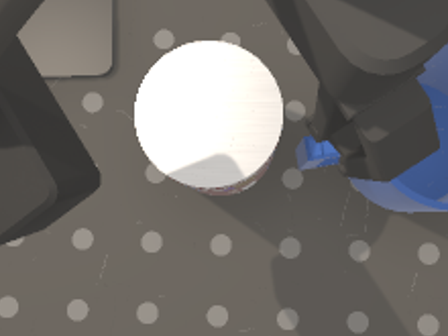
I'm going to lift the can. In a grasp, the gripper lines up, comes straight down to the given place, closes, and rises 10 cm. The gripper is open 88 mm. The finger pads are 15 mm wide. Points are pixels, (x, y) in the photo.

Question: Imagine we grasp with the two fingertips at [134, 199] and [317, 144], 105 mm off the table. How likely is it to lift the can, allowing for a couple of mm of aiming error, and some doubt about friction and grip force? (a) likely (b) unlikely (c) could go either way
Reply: c
